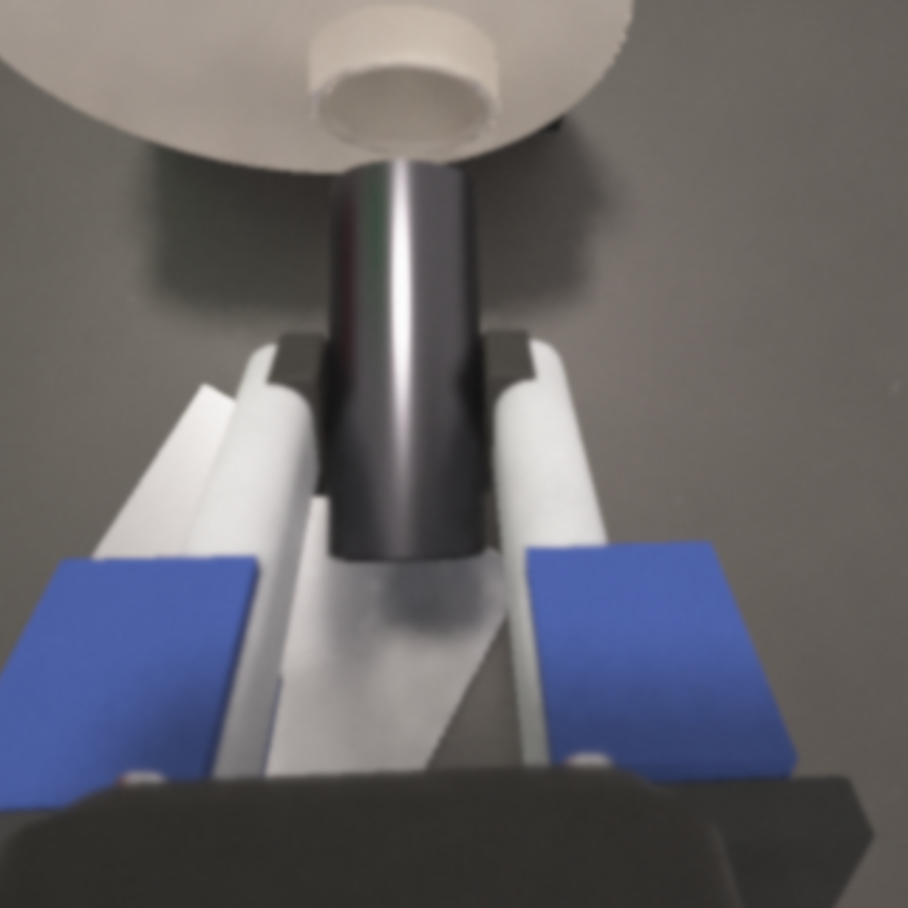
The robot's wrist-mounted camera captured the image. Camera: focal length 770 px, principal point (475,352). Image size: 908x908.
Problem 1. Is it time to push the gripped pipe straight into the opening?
No. Move the gripped pipe 2.2 mm toward the viewer. Then push it straight in.
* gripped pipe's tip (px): (404,191)
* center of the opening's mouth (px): (405,114)
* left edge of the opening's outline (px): (327,112)
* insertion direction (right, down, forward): [-0.02, -0.98, 0.19]
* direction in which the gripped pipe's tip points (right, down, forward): [-0.02, -0.98, 0.19]
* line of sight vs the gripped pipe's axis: 67.1 degrees
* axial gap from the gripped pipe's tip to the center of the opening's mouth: 14.3 mm
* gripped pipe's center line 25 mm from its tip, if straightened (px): (405,322)
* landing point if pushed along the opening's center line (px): (404,119)
